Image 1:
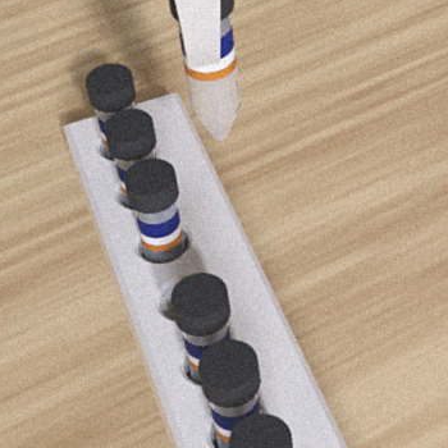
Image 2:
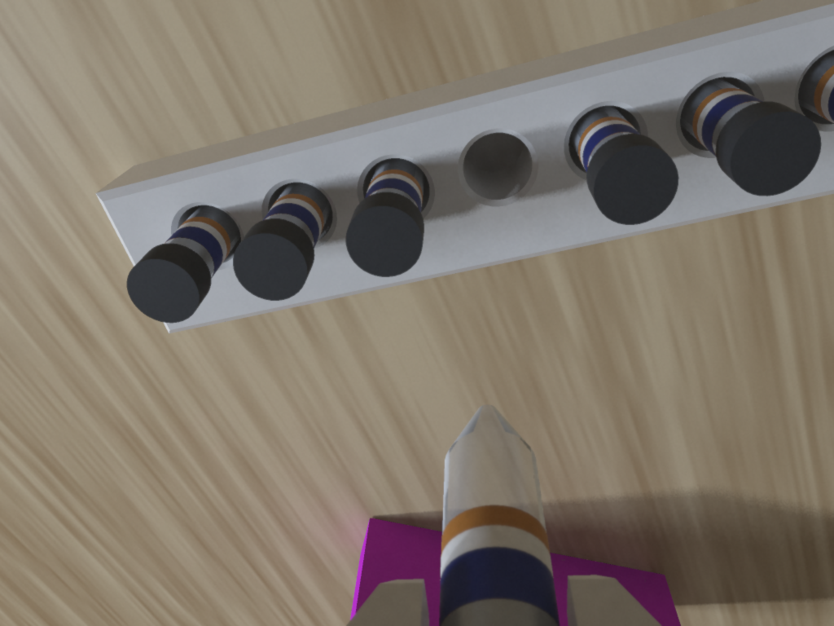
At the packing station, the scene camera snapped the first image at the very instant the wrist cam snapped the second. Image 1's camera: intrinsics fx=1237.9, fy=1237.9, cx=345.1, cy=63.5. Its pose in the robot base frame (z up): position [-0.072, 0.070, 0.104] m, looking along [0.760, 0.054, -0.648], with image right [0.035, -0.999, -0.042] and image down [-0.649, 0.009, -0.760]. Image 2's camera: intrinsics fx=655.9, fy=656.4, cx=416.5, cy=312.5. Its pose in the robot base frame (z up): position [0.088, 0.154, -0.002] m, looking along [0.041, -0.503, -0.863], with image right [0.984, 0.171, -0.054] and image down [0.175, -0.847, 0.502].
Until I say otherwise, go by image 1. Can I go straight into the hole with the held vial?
Not yet. Move the held vial 13 mm to the left and 4 mm away from the viewer. Then slide it straight in.
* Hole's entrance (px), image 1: (186, 297)
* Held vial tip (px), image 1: (220, 136)
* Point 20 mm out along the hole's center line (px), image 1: (174, 237)
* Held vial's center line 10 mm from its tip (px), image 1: (215, 98)
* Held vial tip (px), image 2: (487, 412)
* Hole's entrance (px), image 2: (497, 168)
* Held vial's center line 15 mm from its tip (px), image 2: (492, 512)
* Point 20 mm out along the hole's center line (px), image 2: (505, 211)
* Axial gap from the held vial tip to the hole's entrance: 50 mm
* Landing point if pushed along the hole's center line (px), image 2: (476, 237)
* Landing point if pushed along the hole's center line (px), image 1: (244, 300)
